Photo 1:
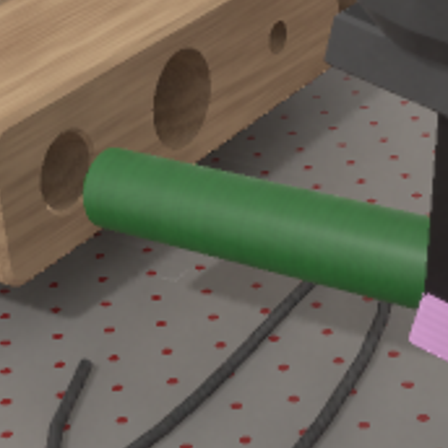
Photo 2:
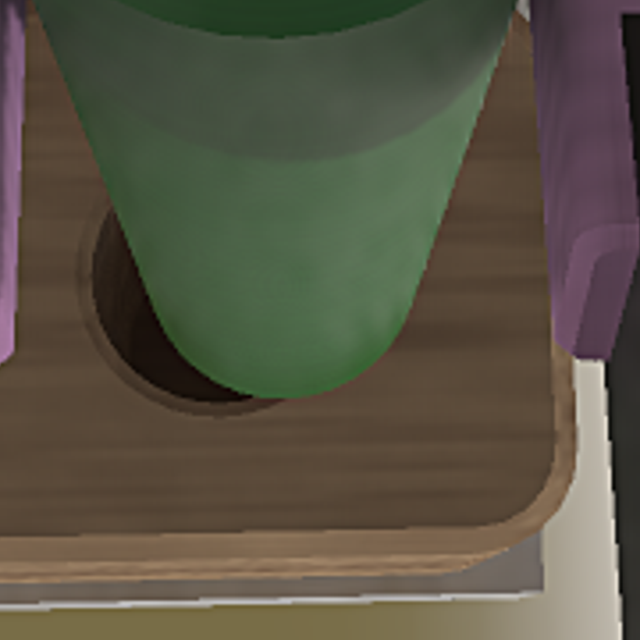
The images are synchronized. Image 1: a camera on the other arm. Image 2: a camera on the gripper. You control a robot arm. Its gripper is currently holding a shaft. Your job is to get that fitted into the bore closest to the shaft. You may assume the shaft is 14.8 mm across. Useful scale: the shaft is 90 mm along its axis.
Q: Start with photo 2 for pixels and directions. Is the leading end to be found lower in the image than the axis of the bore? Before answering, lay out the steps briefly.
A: Leading end at x=282, y=262, bore at x=218, y=270
Gap along the axis ≈ 11.4 mm
Pushed straight in, it lands at x=282, y=289
Its miss has a component of 18.4 px down in the image
Scale that way ≈ 17.12 px/mm
Offset = 18.4 / 17.12 = 1.1 mm
So: yes
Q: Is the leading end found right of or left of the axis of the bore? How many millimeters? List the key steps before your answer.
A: Leading end at x=282, y=262, bore at x=218, y=270
Gap along the axis ≈ 11.4 mm
Pushed straight in, it lands at x=282, y=289
Its miss has a component of 64.4 px right
Scale that way ≈ 16.99 px/mm
Offset = 64.4 / 16.99 = 3.8 mm
So: 3.8 mm right
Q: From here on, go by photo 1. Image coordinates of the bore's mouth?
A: x=68, y=172
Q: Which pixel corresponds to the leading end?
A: x=104, y=186
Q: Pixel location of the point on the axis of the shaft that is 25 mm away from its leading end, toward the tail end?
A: x=219, y=214
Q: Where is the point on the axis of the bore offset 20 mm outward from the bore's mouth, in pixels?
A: x=155, y=192
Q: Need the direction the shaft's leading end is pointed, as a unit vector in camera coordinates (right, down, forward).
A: [-0.81, -0.27, 0.52]
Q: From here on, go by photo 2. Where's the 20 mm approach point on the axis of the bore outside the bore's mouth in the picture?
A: x=208, y=218
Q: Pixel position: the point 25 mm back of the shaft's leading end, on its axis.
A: x=280, y=187
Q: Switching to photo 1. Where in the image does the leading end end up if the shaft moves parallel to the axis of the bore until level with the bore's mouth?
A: x=55, y=174
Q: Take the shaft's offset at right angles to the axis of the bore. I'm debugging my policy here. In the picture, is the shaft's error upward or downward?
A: Downward
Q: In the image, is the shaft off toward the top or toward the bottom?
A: Bottom
